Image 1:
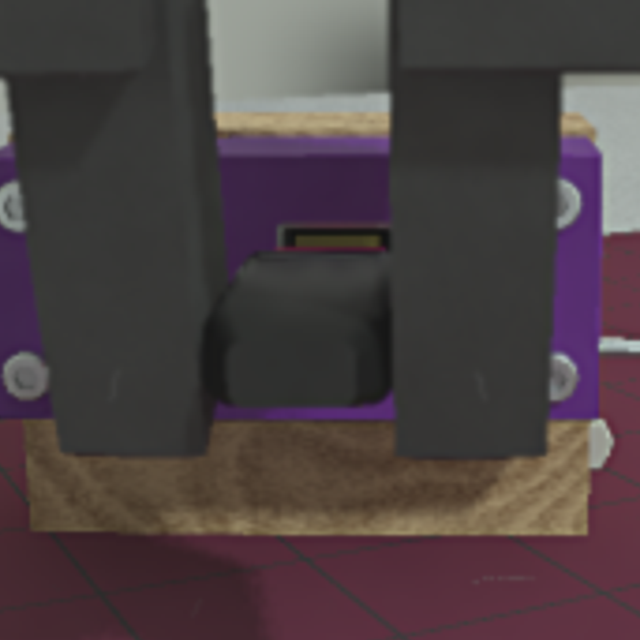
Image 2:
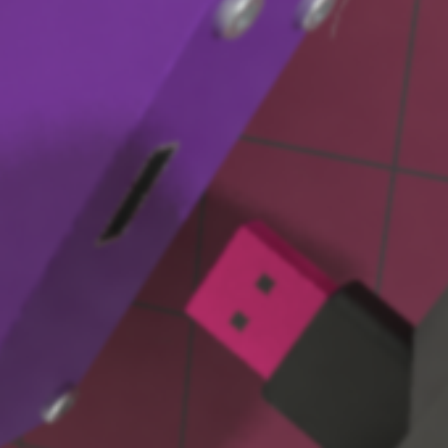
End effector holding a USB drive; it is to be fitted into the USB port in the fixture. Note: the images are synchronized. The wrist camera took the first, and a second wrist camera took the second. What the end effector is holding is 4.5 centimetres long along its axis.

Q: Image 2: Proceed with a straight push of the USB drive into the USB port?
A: Yes. It's lined up and straight, so push it straight in.
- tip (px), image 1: (330, 269)
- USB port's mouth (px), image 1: (337, 250)
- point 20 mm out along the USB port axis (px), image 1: (324, 284)
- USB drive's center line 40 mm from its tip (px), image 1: (297, 359)
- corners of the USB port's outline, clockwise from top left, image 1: (282, 228), (391, 228), (392, 271), (282, 271)
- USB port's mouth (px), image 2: (136, 194)
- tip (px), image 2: (220, 263)
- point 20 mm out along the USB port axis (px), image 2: (279, 313)
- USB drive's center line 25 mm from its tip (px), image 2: (399, 413)
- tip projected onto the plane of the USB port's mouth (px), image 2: (136, 194)
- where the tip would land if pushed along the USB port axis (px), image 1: (337, 249)
